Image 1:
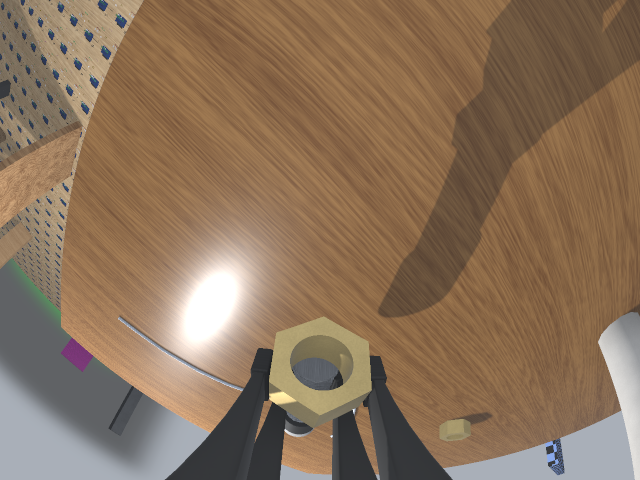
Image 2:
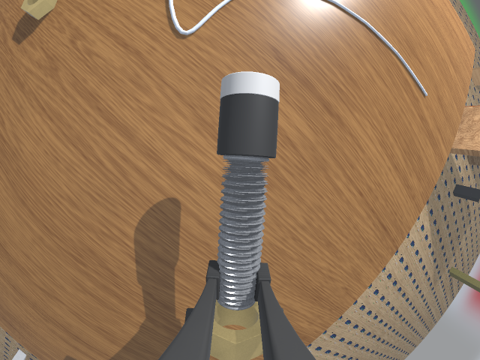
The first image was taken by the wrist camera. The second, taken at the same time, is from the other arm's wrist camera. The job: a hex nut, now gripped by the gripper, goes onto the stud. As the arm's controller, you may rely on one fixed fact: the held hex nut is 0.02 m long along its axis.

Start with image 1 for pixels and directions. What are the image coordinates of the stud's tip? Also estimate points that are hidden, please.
(316, 359)
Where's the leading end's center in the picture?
(315, 381)
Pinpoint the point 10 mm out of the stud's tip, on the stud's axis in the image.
(319, 349)
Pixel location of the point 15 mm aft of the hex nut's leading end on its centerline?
(320, 367)
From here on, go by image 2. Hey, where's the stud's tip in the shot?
(236, 299)
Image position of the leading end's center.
(235, 314)
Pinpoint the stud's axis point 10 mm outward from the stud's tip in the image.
(235, 311)
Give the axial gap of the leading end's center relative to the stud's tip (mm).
1.9
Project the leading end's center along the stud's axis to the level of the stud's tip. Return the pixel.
(236, 312)
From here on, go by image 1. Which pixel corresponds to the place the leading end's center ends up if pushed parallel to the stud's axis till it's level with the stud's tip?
(315, 383)
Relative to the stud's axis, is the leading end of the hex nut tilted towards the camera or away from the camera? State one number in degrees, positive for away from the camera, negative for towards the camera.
-1
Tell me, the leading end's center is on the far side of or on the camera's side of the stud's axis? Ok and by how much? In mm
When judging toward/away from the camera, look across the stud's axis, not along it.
12.1 mm to the camera's side
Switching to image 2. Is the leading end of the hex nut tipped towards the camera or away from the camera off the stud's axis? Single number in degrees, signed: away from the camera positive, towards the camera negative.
-1
